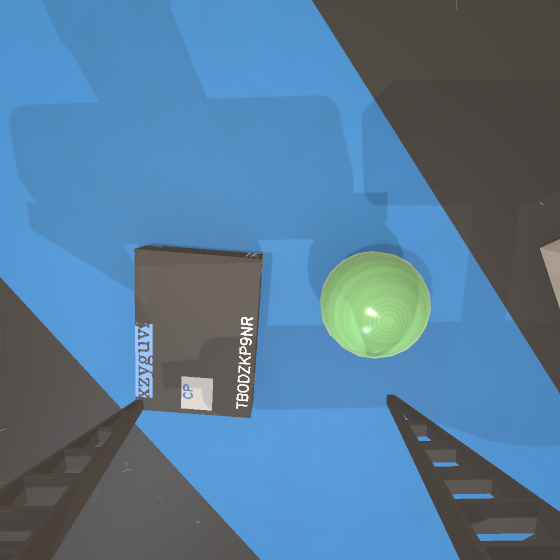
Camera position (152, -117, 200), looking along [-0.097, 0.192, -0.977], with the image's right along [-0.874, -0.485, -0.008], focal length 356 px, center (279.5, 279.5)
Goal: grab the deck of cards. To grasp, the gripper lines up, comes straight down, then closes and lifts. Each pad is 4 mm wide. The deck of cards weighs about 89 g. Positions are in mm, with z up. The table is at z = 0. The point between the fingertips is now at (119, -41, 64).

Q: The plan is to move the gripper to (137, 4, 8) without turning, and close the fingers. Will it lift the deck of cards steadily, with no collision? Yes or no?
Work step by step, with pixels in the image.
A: Open fingertips: (120, 397) and (293, 394)
Their height above the table: 8 mm
Way in: clear.
The fingers overlap it by 10 mm from their tips.
Width at the pads: 65 mm
Once gripped, the pads press on it head-on.
Weight: about 89 g
Center of mass: (199, 331), 42 mm horizontally from the middle of where it's gripped
The pads can hold that.
Answer: Yes
